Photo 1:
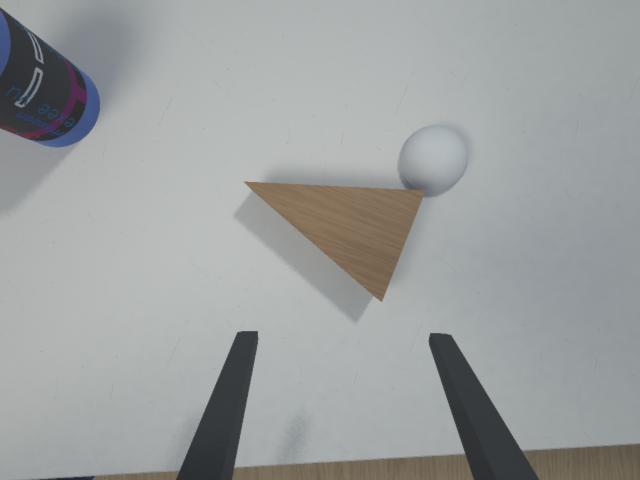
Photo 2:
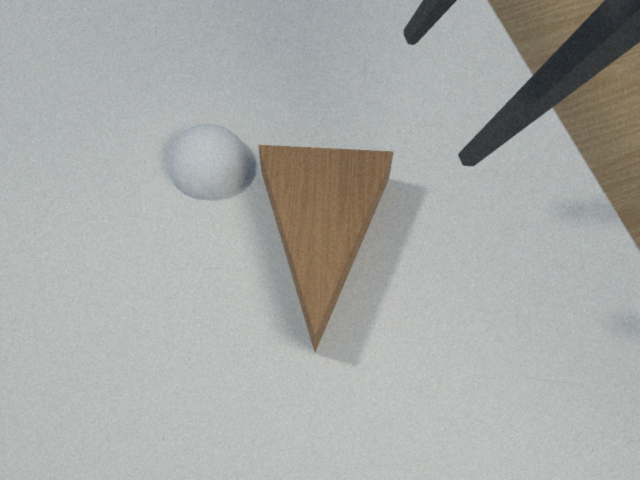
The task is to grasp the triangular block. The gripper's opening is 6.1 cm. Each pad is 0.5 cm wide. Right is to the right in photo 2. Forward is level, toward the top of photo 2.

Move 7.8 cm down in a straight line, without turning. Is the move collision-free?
Yes.
